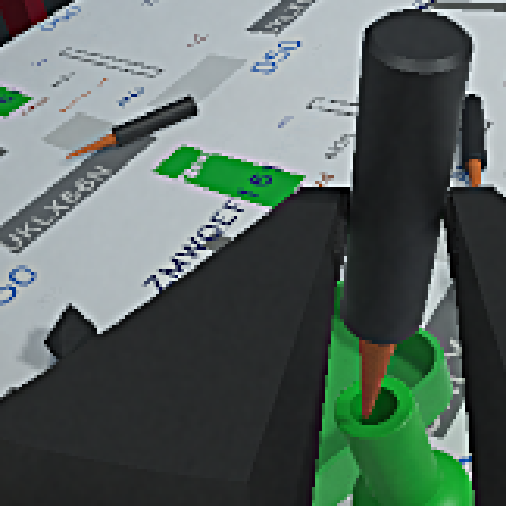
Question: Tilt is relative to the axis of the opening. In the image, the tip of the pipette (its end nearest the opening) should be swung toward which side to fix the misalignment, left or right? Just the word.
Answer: right
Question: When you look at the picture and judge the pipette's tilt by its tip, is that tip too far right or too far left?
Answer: The tip is too far left.
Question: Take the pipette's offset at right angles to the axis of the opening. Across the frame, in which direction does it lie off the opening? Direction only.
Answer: left
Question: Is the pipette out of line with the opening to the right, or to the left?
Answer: left
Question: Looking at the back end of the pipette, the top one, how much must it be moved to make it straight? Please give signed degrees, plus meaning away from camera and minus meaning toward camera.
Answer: +9°
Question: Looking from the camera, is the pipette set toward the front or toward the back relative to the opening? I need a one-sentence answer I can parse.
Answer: It is set toward the front.
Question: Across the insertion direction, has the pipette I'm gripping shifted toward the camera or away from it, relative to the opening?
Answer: It has shifted toward the camera.
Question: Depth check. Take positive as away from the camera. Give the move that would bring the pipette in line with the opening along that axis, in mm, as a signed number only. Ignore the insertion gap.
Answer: +4
